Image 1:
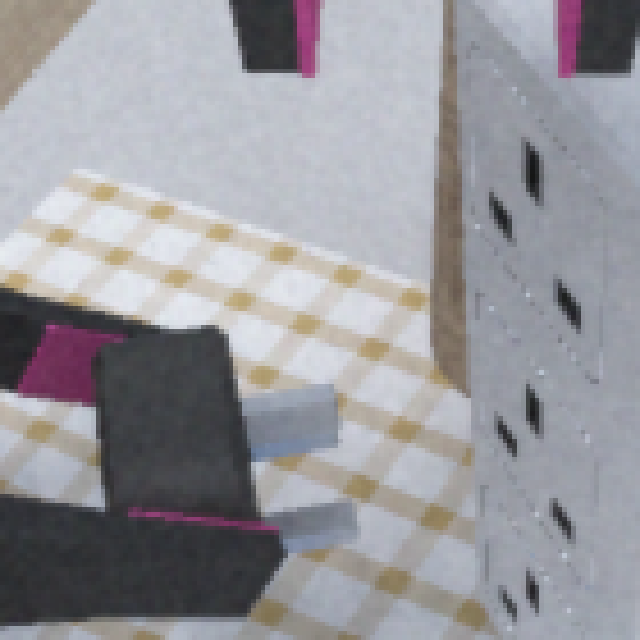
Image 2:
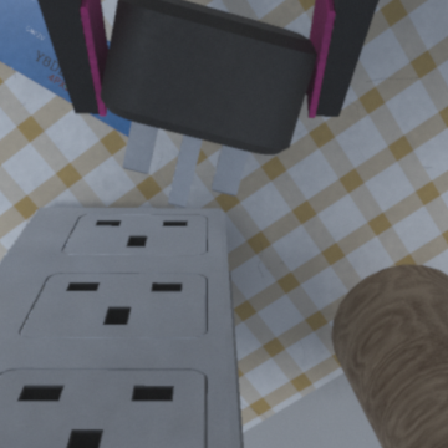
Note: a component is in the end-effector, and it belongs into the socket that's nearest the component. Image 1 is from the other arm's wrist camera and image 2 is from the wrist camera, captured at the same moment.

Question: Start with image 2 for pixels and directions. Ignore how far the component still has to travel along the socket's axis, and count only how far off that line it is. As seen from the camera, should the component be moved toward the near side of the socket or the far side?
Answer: far
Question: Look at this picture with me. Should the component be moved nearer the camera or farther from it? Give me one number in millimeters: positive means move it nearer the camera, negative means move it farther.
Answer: -2.7 mm
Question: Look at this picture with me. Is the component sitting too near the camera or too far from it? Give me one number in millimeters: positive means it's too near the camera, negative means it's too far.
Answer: +2.7 mm
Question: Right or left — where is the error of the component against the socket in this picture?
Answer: Right
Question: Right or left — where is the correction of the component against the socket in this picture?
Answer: Left
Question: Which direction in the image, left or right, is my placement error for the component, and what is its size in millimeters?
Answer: Right, 14.7 mm
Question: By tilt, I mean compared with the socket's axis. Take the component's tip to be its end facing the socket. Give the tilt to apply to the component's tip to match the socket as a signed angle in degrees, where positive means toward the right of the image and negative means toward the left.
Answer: +14°
